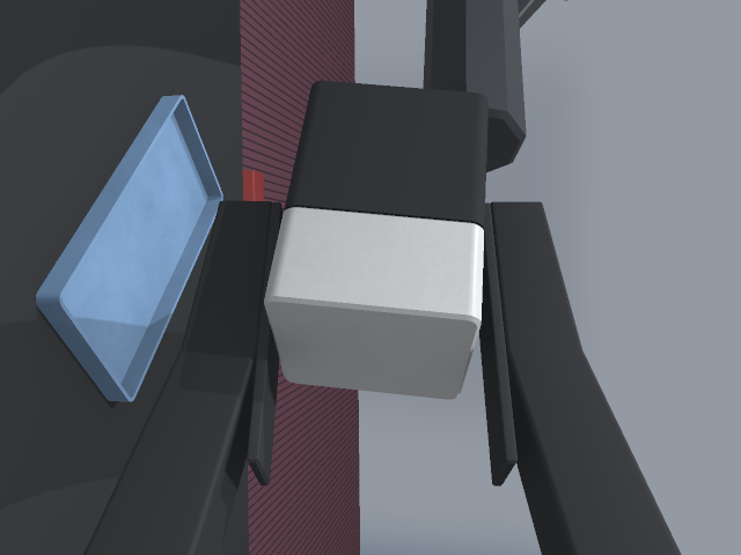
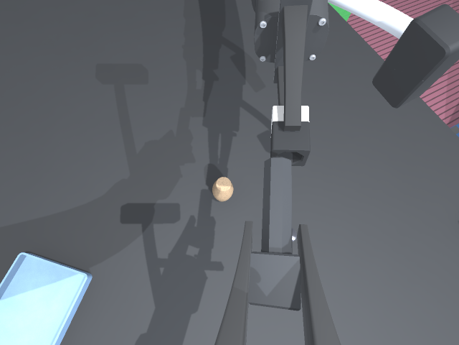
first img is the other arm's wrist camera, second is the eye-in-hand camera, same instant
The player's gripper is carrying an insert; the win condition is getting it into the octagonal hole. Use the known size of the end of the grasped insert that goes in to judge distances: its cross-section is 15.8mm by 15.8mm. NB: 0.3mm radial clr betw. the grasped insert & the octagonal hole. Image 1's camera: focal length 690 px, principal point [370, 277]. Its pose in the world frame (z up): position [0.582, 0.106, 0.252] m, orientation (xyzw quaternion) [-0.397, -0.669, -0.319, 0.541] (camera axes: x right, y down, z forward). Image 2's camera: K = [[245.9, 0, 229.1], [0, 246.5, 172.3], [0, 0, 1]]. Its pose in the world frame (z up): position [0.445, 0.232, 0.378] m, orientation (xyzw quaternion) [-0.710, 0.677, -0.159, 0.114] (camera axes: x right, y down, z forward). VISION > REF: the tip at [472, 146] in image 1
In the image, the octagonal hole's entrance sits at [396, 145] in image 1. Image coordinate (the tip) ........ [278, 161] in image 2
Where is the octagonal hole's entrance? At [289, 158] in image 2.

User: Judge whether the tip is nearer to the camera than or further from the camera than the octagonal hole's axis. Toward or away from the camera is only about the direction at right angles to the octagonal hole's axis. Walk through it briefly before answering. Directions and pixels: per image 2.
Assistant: Image 2: tip at [278, 161], octagonal hole at [289, 158]
Image 1: tip at [472, 146], octagonal hole at [396, 145]
Let g be the gap along the axis, d the offset away from image 2's camera, and s the offset to the right in image 2
s ≈ -6.8 mm
In image 2 it looks 1.8 mm out along the axis: 0.89 g + 0.45 d + 0.01 s = 1.8
In image 1 it looks 12.2 mm across the axis (right is positive): -1.0 d + 0.04 s = 12.2
Solving: g = 8.4 mm, d = -12.5 mm
=> Nearer
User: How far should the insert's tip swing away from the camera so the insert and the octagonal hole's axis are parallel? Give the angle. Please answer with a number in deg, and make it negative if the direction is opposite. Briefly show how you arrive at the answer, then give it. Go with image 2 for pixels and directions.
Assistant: If it were straight, the insert would be seen about 64° from end-on
It's seen about 67° from end-on
Its back end leans 67 - 64 = 3° further from the camera, so its tip points nearer to the camera
=> 3
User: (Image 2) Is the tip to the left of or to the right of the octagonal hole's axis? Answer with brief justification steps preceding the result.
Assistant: Tip at [278, 161], octagonal hole at [289, 158]
Gap along the axis ≈ 8.4 mm
Pushed straight in, it lands at [278, 149]
Its miss has a component of 10.9 px to the left
Scale that way ≈ 1.59 px/mm
Offset = 10.9 / 1.59 = 6.9 mm
=> Left
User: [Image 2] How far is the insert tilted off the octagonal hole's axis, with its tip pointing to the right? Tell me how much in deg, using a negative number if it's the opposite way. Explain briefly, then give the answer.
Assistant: Tip at [278, 161]
50 mm back along its center line: [276, 247]
If it were straight, that would be at [277, 246]
The difference has a component of 0.4 px to the left
At about 1.91 px/mm, that's 0.4 / 1.91 = 0.2 mm
Its back end leans asin(0.2 / 50) = 0° that way
=> 0
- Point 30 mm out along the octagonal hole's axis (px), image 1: [413, 12]
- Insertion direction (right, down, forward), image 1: [-0.11, 0.85, -0.51]
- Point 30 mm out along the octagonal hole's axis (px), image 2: [289, 202]
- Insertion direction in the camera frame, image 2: [0.09, -0.92, 0.39]
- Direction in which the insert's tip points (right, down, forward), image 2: [0.08, -0.93, 0.35]
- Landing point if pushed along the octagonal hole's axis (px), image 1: [470, 186]
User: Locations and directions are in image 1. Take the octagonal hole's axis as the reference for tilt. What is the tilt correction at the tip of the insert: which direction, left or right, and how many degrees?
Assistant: Left, 2°
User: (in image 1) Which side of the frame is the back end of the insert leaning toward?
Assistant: Left
